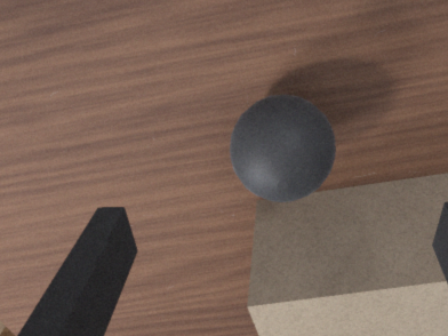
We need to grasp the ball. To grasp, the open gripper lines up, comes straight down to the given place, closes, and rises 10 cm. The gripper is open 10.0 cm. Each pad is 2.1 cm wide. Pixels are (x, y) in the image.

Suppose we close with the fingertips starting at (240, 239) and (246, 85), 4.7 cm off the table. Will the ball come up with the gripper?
No.
